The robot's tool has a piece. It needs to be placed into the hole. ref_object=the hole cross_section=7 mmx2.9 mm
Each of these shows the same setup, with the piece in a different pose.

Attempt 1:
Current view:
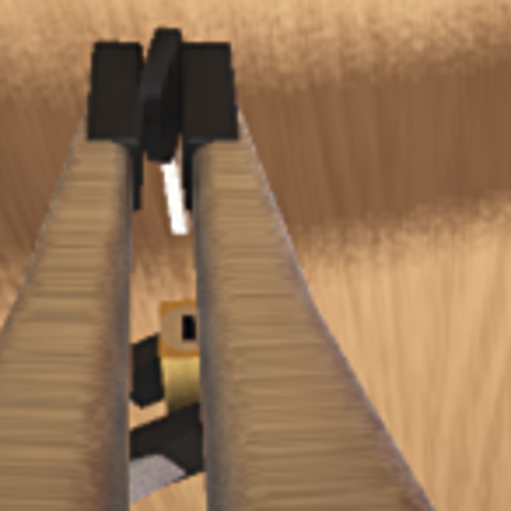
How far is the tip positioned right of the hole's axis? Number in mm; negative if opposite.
0.7
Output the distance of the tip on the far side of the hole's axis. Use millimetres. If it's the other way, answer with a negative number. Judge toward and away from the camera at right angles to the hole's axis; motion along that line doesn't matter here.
1.1
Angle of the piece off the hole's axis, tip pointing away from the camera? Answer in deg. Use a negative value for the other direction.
6
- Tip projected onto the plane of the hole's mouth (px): (191, 324)

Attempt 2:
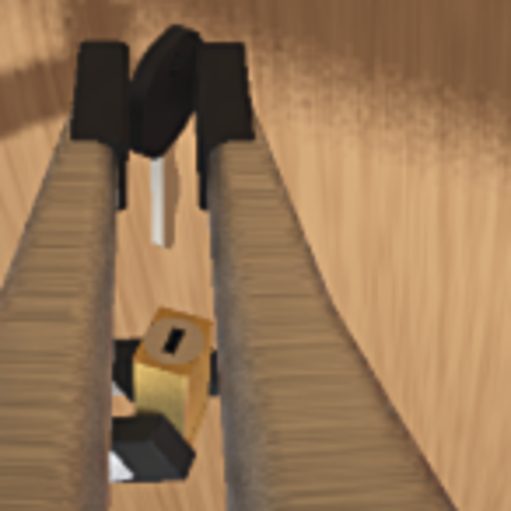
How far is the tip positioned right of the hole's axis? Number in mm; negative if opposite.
-1.8
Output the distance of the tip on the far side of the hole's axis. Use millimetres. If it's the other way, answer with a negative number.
1.3
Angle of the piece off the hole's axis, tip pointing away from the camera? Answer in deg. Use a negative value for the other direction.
-1
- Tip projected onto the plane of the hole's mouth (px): (164, 335)

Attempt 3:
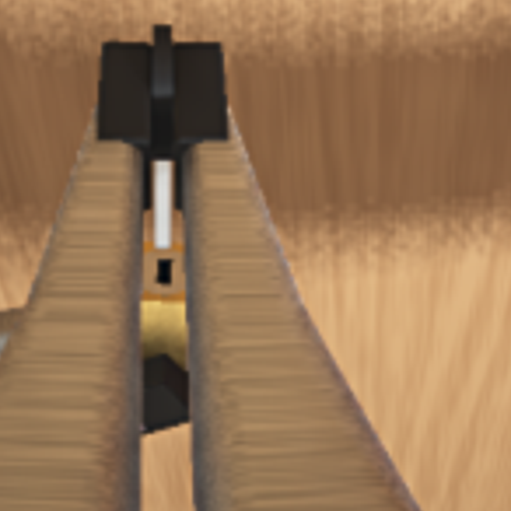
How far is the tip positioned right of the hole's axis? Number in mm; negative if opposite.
-0.4
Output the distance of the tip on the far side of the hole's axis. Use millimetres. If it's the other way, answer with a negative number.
-2.9
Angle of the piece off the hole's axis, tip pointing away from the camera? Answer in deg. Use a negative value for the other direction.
0
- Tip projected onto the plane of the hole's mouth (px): (162, 282)

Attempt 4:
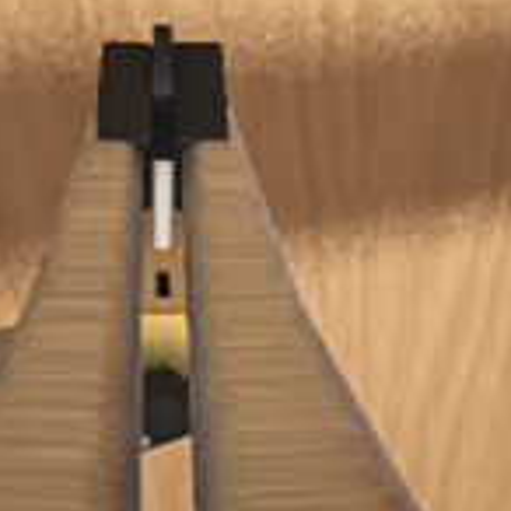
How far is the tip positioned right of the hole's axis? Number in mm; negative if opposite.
0.0
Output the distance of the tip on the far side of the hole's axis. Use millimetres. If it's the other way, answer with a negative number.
0.0
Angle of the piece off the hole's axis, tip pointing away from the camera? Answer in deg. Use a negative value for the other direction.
0
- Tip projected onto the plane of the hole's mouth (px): (163, 284)

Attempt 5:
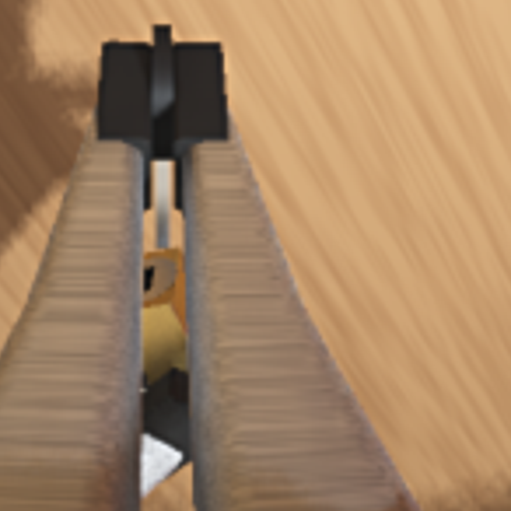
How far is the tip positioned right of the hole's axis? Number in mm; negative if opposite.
5.8
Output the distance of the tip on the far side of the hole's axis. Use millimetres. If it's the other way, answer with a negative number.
5.6
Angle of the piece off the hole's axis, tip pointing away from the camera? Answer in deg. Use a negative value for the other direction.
14
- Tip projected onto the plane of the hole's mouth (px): (165, 251)

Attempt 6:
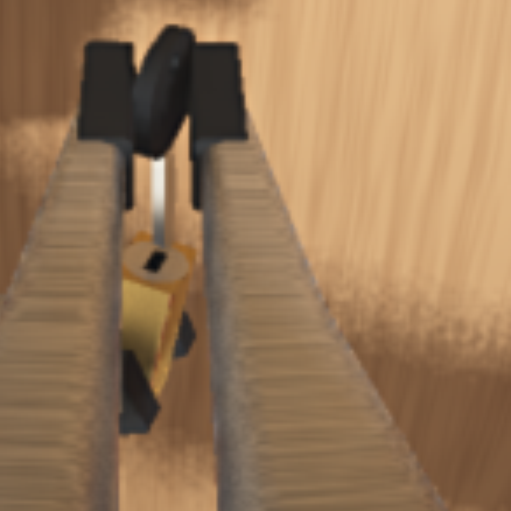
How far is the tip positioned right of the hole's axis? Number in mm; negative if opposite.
1.1
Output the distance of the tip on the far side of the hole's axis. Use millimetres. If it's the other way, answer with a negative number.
5.0
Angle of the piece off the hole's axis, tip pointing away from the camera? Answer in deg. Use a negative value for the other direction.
11
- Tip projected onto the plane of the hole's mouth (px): (164, 247)

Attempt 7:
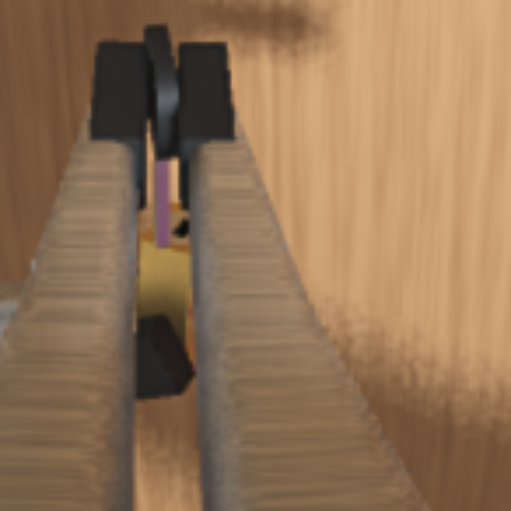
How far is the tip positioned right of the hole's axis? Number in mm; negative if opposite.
-3.9
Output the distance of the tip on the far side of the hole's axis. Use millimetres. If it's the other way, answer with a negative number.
-7.3
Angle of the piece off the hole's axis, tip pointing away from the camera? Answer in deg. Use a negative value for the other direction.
12
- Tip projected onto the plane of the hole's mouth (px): (161, 246)

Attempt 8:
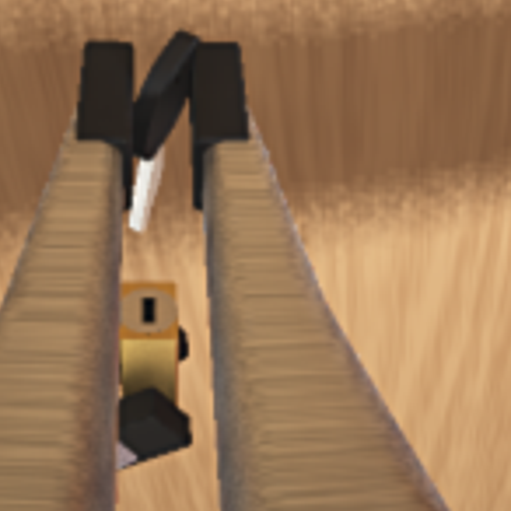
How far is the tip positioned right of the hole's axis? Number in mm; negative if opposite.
-1.3
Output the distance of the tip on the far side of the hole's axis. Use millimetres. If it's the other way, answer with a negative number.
0.3
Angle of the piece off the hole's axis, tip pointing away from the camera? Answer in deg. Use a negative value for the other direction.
8
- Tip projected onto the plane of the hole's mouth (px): (141, 309)
